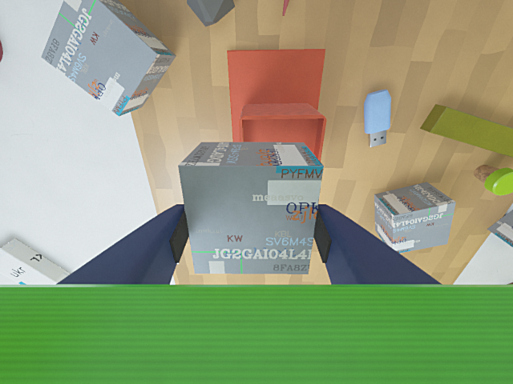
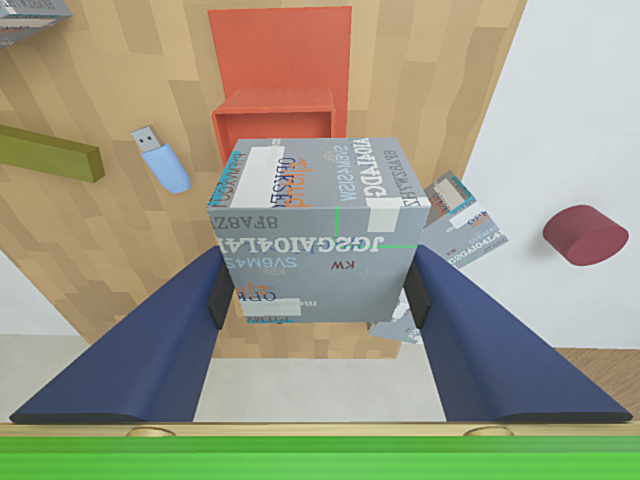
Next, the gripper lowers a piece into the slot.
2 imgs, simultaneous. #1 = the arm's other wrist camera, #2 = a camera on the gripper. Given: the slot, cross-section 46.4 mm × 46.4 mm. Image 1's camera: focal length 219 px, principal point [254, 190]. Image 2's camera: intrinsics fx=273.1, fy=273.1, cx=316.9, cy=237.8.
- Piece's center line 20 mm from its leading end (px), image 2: [318, 242]
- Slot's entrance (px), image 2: [279, 167]
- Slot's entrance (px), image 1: [280, 157]
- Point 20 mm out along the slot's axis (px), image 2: [273, 189]
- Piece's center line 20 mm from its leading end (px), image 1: [251, 208]
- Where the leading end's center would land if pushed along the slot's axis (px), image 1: [252, 161]
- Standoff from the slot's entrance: 34 mm
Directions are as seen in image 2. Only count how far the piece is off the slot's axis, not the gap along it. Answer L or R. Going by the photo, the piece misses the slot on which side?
R
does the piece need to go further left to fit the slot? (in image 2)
yes
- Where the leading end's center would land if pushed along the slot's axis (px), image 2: [317, 162]
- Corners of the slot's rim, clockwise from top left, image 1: [241, 119], [323, 118], [313, 189], [244, 190]
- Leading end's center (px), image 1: [252, 188]
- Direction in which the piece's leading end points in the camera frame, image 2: [-0.01, -0.69, 0.72]
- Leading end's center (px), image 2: [317, 201]
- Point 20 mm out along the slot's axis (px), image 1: [284, 171]
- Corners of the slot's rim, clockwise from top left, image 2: [214, 113], [331, 111], [330, 210], [238, 212]
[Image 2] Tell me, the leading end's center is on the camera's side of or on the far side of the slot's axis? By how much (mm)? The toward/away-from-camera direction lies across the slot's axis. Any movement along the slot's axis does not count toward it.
5 mm to the camera's side
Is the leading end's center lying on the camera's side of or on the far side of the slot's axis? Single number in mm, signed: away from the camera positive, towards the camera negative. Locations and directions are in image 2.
-5
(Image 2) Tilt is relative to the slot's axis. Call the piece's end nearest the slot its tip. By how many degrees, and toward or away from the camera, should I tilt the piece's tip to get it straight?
5 degrees, away from the camera.
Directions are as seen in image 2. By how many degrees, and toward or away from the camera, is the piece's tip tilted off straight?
5 degrees, toward the camera.
